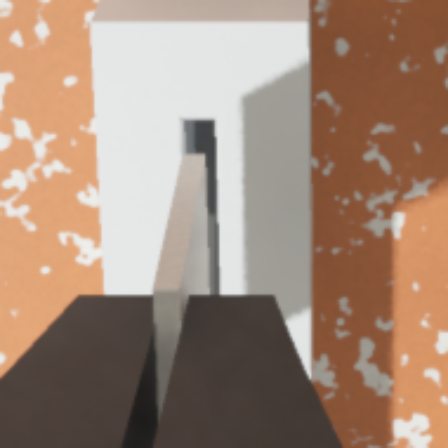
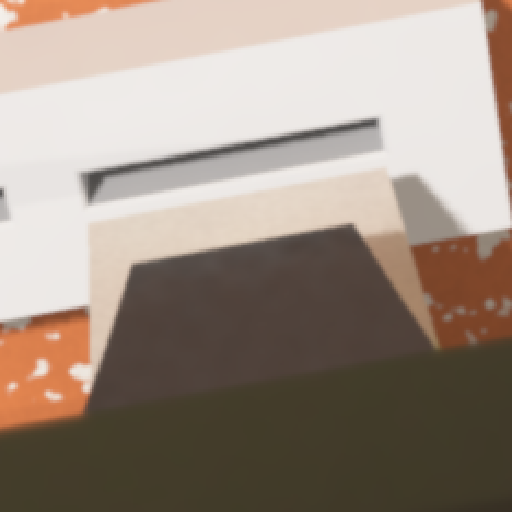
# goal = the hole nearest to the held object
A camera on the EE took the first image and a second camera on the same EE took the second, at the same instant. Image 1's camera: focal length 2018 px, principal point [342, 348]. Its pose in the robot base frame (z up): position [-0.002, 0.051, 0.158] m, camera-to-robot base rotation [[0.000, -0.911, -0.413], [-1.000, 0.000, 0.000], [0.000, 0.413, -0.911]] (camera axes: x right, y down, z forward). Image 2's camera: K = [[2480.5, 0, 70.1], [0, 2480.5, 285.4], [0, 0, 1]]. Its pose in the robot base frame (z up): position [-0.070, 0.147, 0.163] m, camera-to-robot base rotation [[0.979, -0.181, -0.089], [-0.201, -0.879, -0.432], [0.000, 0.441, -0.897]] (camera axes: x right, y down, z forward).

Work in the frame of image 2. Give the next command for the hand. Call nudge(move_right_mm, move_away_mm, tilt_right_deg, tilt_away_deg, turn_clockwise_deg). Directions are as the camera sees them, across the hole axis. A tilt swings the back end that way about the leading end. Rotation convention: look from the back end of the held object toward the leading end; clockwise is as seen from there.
nudge(0.0, 0.0, 0, 0, 0)
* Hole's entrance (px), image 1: [203, 242]
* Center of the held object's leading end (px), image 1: [197, 275]
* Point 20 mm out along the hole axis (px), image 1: [189, 325]
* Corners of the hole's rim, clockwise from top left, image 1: [183, 120], [215, 120], [222, 359], [191, 359]
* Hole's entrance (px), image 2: [232, 164]
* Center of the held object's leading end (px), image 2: [238, 205]
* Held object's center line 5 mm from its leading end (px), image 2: [242, 232]
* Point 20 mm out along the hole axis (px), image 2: [248, 269]
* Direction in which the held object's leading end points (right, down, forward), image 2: [0.00, -0.44, 0.90]
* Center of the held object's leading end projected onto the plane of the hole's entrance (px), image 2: [232, 164]
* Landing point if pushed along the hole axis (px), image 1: [203, 242]
